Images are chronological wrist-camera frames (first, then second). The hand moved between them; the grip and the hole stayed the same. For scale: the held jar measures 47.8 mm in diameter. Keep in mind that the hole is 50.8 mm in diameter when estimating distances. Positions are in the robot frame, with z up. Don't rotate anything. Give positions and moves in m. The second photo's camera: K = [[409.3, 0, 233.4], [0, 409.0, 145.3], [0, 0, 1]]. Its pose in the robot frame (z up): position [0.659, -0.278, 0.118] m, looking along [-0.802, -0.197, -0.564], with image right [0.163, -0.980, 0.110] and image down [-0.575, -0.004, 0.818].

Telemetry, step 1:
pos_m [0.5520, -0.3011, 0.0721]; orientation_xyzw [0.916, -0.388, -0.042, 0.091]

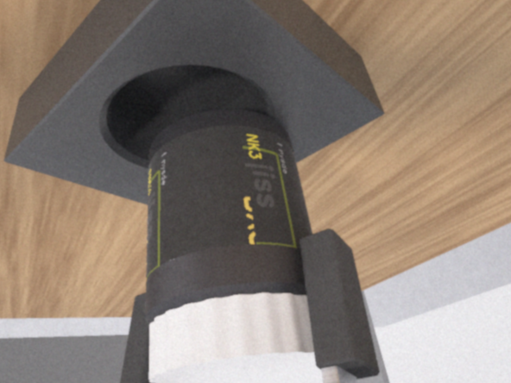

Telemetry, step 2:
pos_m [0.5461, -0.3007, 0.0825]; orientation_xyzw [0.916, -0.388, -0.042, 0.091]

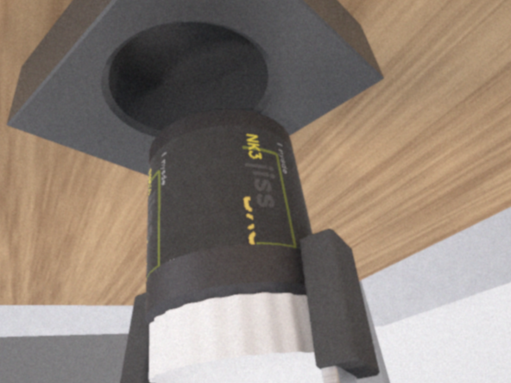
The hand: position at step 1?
[0.5520, -0.3011, 0.0721]

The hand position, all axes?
[0.5461, -0.3007, 0.0825]

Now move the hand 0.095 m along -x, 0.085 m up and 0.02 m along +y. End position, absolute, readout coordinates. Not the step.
[0.4511, -0.2807, 0.1675]
